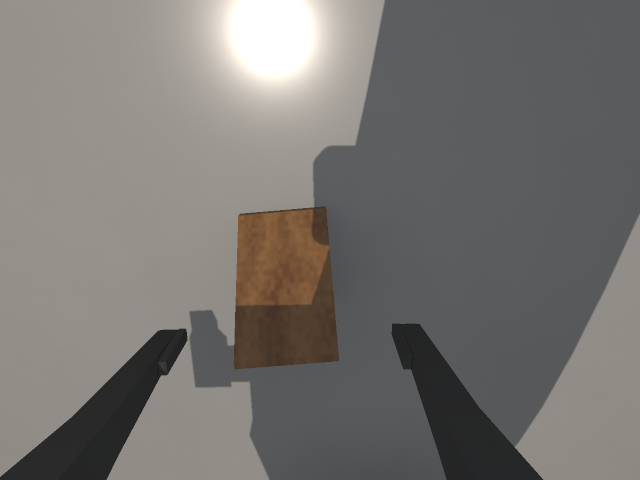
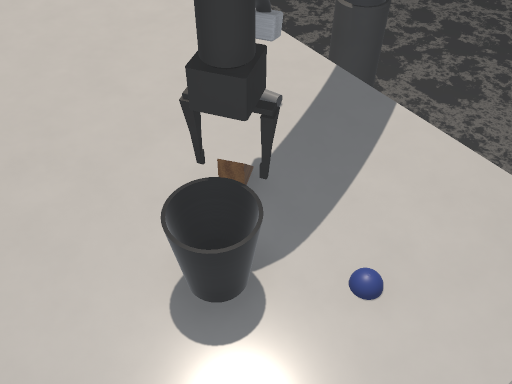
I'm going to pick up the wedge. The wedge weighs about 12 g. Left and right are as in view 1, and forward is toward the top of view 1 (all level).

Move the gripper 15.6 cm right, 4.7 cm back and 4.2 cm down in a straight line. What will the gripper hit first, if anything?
The wedge
